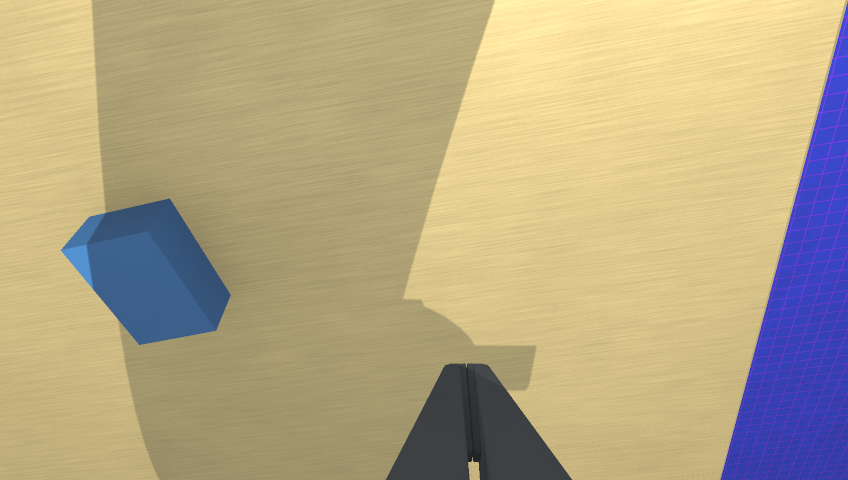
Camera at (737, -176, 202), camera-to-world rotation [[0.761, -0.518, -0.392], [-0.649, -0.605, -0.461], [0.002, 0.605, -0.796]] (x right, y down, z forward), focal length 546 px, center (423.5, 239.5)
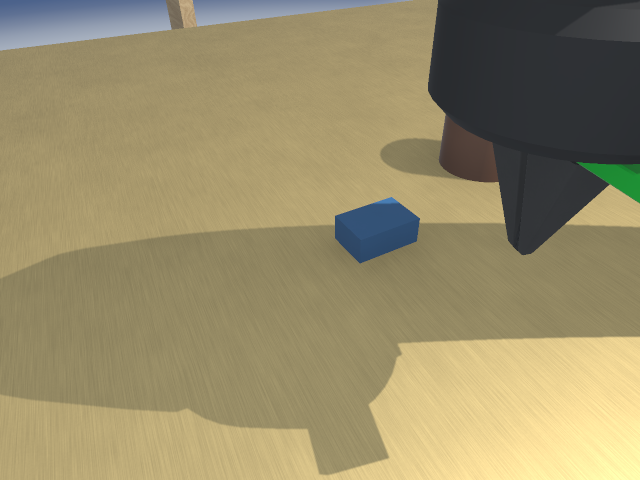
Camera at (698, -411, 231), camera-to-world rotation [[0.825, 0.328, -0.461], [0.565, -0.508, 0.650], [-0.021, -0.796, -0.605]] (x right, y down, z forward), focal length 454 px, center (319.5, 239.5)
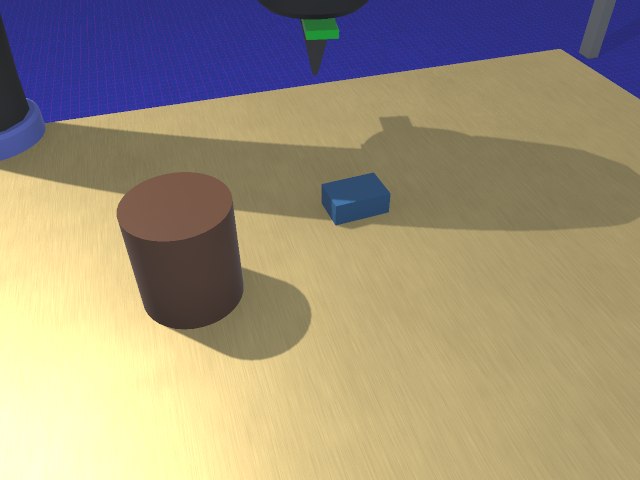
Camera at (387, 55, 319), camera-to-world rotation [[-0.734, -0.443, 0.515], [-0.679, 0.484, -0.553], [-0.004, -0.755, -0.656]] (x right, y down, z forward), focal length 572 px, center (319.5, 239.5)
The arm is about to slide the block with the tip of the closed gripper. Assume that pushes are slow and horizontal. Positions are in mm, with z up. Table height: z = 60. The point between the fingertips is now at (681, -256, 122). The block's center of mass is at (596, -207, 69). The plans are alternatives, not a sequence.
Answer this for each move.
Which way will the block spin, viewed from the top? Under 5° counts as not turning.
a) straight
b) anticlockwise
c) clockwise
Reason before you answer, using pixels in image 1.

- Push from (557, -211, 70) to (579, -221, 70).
Center of mass: (153, 274)
Path: (98, 337) to (159, 326)
Looking along the push, its line passes 20 mm right of the center of mass.
Pushing on the right turns it counterclockwise.
Answer: b

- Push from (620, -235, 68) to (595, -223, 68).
Center of mass: (153, 274)
Path: (270, 286) to (193, 301)
Looking along the push, its line passes 14 mm left of the center of mass.
Pushing on the left turns it clockwise.
Answer: c
